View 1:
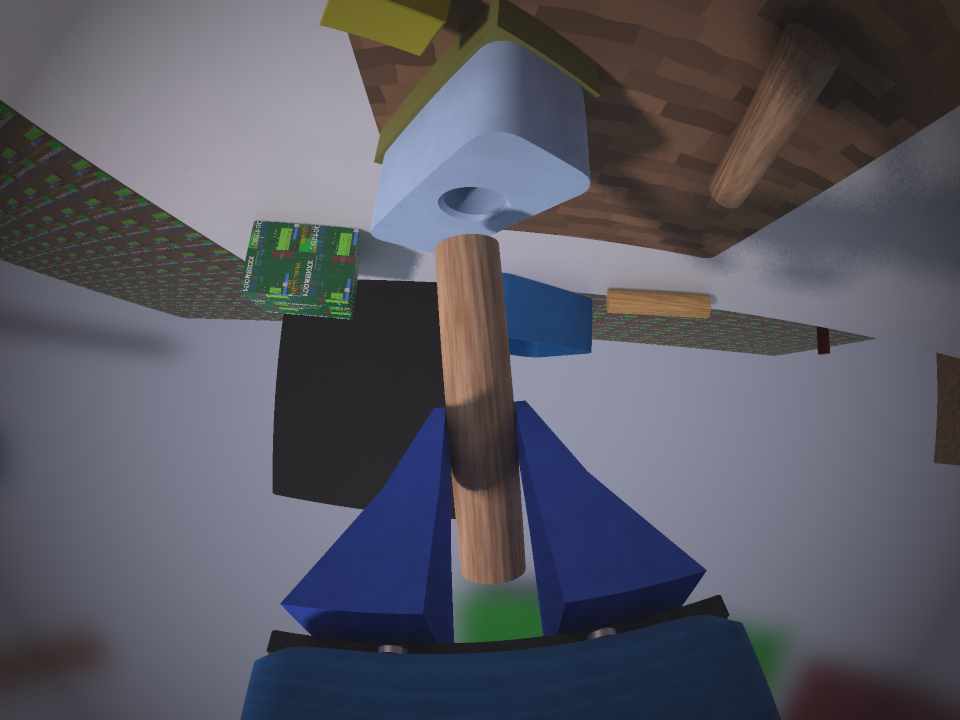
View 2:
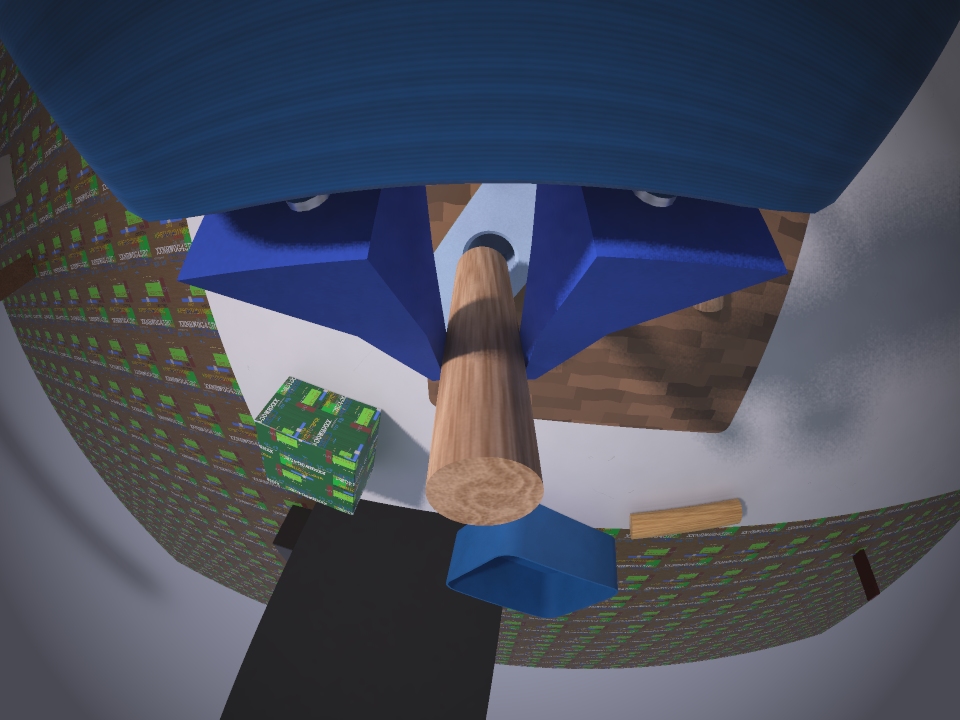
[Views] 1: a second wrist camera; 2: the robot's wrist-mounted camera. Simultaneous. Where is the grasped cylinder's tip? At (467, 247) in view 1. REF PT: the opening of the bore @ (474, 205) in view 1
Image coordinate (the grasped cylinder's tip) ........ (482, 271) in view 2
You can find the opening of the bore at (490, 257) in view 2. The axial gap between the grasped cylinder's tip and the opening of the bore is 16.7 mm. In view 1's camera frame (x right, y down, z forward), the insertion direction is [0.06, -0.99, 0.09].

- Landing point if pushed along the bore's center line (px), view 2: (487, 258)
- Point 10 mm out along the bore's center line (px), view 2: (487, 264)
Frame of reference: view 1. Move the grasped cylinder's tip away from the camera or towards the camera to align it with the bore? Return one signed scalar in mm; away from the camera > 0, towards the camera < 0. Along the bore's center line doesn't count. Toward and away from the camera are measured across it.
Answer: -0.6
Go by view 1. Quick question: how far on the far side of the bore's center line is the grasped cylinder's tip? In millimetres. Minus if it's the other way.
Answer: 0.6
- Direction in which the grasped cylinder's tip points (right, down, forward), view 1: [-0.08, -0.99, 0.09]
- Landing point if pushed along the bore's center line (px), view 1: (470, 205)
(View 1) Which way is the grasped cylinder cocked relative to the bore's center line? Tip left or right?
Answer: Left
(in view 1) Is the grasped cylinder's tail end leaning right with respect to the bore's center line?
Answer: Yes
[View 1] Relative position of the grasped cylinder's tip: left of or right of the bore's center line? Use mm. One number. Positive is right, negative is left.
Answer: -1.5
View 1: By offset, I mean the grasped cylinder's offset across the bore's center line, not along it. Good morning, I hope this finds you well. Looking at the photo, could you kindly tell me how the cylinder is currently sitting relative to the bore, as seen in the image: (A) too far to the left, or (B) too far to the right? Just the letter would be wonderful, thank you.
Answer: A
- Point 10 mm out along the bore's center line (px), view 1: (472, 229)
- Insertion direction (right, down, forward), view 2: [0.15, -0.56, 0.82]
